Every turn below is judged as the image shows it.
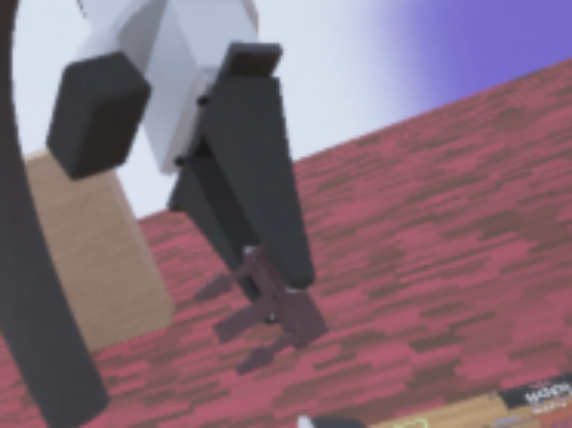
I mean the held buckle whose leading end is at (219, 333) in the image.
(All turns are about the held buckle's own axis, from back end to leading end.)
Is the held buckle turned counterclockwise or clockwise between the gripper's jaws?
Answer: clockwise
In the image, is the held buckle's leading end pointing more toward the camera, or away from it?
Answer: toward
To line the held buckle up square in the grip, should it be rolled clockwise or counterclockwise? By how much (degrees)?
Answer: counterclockwise, 21°
